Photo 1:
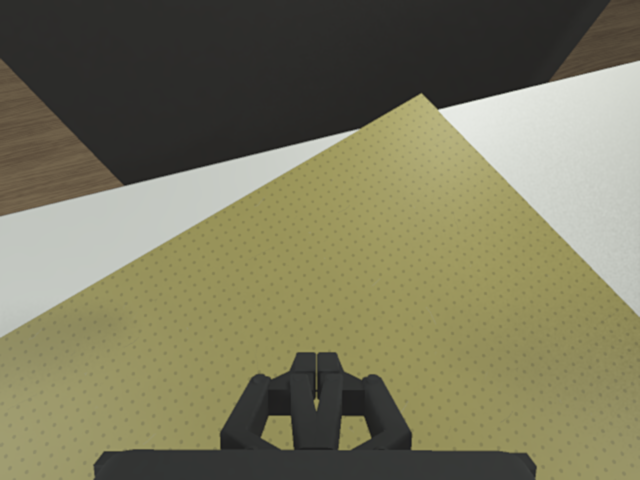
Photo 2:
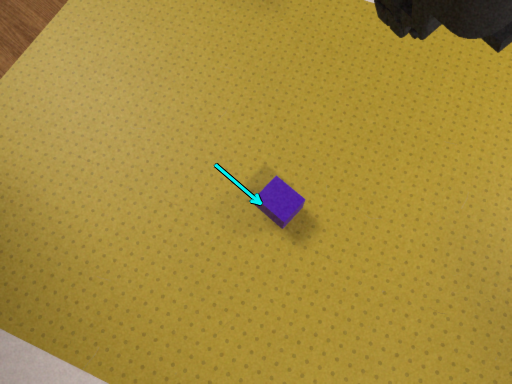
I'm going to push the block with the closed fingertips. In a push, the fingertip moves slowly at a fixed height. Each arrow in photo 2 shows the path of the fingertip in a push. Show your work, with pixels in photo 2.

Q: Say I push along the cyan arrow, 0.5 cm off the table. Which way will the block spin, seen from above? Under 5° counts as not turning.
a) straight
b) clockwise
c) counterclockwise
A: Center of mass: (279, 202)
Path: (216, 165) to (260, 203)
Looking along the push, its line passes 0.9 cm right of the center of mass.
Pushing on the right turns it counterclockwise.
Answer: c
